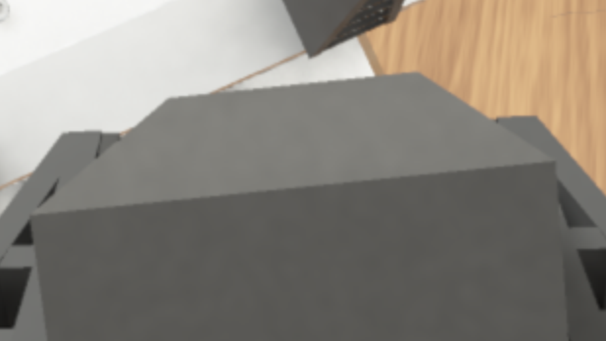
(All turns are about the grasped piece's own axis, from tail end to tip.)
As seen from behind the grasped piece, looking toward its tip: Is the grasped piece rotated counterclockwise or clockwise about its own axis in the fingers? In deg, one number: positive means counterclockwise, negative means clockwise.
4

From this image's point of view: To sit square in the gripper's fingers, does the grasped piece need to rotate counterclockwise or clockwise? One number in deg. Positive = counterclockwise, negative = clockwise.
-4

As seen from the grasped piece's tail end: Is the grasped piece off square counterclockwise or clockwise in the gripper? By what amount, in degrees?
Counterclockwise, 4 degrees

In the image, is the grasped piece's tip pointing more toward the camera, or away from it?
Away

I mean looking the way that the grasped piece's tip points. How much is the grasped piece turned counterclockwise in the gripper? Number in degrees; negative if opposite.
4
